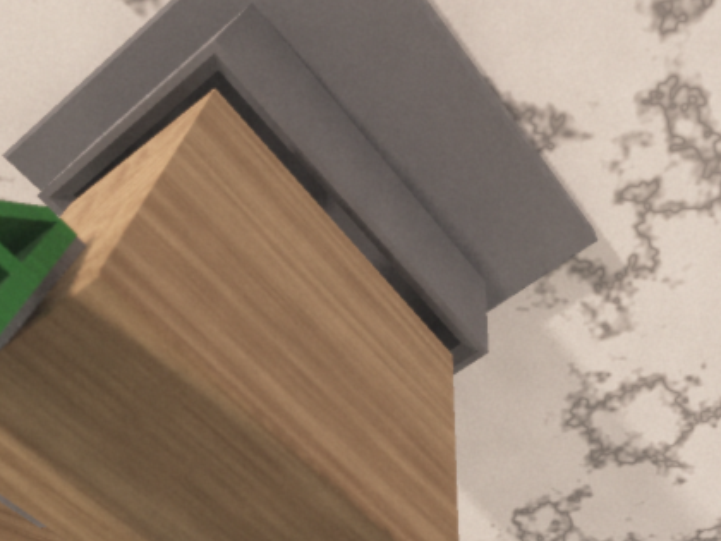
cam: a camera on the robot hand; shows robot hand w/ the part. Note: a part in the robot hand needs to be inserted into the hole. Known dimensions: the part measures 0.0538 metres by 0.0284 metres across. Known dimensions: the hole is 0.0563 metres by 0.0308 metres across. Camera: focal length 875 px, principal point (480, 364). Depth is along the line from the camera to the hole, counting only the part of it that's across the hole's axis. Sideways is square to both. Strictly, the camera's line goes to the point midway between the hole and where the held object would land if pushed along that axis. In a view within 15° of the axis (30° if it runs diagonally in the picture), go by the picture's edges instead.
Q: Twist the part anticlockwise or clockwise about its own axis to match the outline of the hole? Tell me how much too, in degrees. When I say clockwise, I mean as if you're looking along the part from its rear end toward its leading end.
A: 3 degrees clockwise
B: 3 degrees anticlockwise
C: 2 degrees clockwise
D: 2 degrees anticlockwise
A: D
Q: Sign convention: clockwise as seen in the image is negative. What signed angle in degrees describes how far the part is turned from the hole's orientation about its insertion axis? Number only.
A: -2
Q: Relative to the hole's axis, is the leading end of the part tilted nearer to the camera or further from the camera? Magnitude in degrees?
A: 1 degree nearer
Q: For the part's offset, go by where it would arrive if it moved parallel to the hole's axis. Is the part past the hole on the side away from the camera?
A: No
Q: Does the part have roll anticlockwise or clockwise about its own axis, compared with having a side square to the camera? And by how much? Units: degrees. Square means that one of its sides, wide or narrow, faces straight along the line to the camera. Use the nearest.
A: 34 degrees clockwise
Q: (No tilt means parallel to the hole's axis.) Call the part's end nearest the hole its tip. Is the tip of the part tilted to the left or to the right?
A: The tip is tilted to the left.
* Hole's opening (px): (275, 278)
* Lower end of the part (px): (274, 283)
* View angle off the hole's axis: 30 degrees
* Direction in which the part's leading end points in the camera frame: [-0.05, -0.58, 0.82]
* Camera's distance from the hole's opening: 14.2 cm
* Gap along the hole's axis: 3.8 mm
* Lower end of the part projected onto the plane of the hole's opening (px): (278, 272)
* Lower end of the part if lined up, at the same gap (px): (271, 290)
